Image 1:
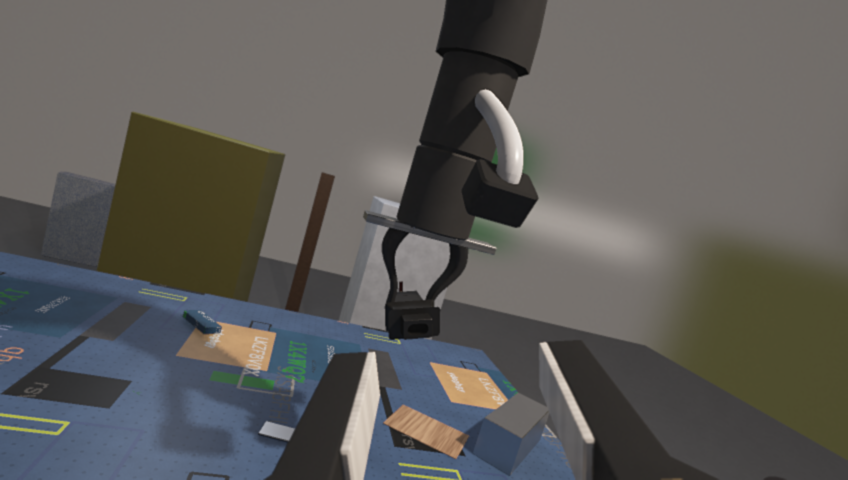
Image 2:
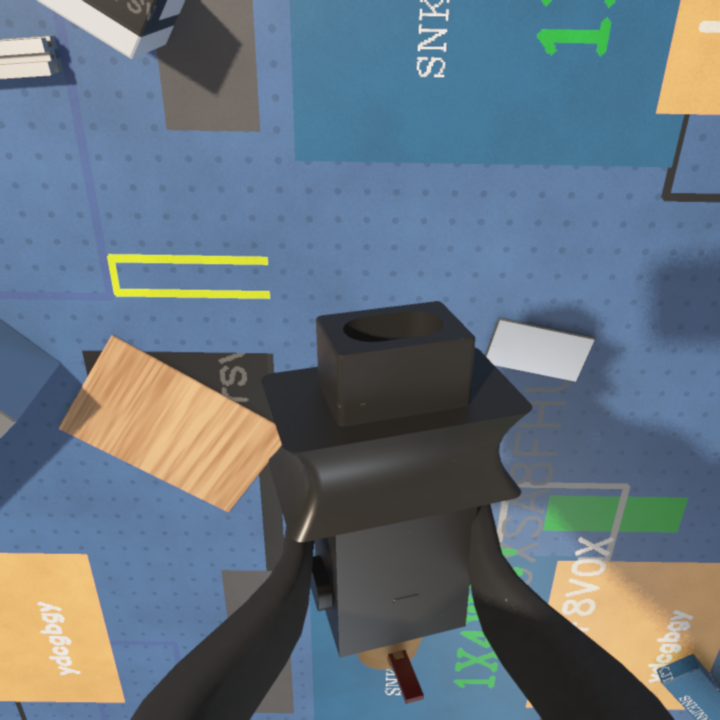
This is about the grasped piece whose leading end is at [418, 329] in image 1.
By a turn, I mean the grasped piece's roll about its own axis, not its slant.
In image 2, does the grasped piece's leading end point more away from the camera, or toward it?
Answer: toward

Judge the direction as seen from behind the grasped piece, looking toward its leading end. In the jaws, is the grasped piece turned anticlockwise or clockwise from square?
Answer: clockwise
